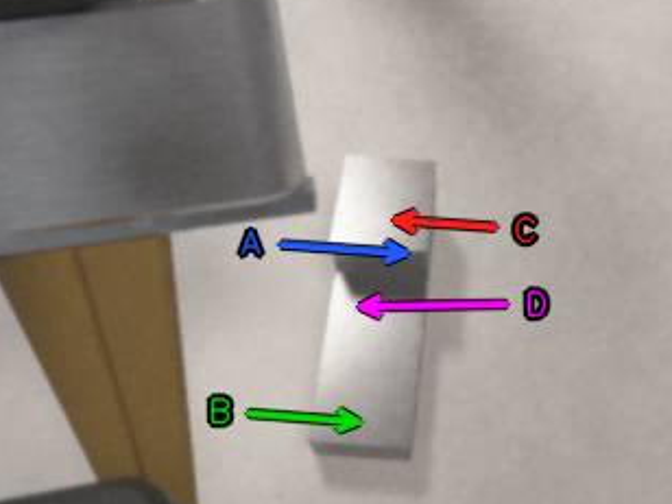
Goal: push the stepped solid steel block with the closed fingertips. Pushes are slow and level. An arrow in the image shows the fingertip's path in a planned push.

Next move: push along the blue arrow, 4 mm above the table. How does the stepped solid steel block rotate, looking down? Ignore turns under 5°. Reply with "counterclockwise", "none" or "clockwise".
clockwise
